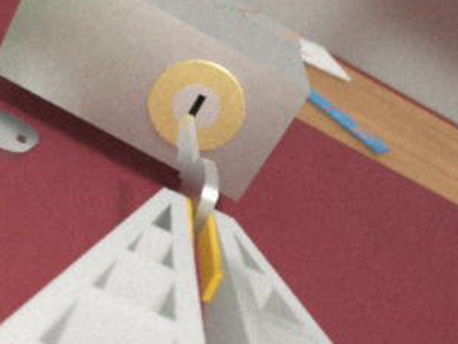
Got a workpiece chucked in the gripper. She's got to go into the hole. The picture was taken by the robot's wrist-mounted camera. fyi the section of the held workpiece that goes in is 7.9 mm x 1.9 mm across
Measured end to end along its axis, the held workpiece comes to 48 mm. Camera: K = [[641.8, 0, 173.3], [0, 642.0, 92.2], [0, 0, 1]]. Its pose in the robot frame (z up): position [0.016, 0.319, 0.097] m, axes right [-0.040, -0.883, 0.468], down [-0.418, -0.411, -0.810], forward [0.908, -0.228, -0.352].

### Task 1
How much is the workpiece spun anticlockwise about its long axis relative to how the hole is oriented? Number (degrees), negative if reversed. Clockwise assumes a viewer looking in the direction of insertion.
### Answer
4
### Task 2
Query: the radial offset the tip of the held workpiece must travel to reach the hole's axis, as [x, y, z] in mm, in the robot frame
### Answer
[-0.4, -2.6, -0.5]
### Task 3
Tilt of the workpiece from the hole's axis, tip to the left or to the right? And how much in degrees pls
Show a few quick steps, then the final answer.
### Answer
Tip at [183, 122]
30 mm back along its center line: [189, 182]
If it were straight, that would be at [169, 175]
The difference has a component of 21.0 px to the right
At about 4.54 px/mm, that's 21.0 / 4.54 = 4.6 mm
Its rear end leans asin(4.6 / 30) = 9° that way, so its tip points to the left
Answer: 9° left
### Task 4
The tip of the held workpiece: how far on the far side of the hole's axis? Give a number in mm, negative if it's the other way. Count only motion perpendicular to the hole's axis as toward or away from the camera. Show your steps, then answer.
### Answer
Tip at [183, 122], hole at [196, 107]
Gap along the axis ≈ 16.0 mm
Pushed straight in, it lands at [189, 101]
Its miss has a component of 3.9 px nearer to the camera
Scale that way ≈ 3.24 px/mm
Offset = 3.9 / 3.24 = 1.2 mm
Answer: -1.2
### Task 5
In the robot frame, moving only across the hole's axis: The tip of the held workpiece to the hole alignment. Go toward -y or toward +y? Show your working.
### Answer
Move to the right ≈ 2.3 mm, along [-0.17, -0.95, 0.28]
Move further from the camera ≈ 1.2 mm, along [-0.05, -0.27, -0.96]
y: 2.3 × -0.95 + 1.2 × -0.27 = -2.5 mm
Answer: -y
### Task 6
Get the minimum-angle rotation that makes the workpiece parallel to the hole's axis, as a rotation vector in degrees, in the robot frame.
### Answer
[0, -1, -9]
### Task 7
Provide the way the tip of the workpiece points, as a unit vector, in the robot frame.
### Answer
[1.00, -0.02, -0.02]
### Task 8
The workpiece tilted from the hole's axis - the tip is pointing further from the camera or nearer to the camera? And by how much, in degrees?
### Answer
1° nearer
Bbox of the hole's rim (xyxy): [185, 93, 206, 120]
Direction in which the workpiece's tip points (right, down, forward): [-0.03, -0.39, 0.92]
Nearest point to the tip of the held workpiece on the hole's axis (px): [191, 128]
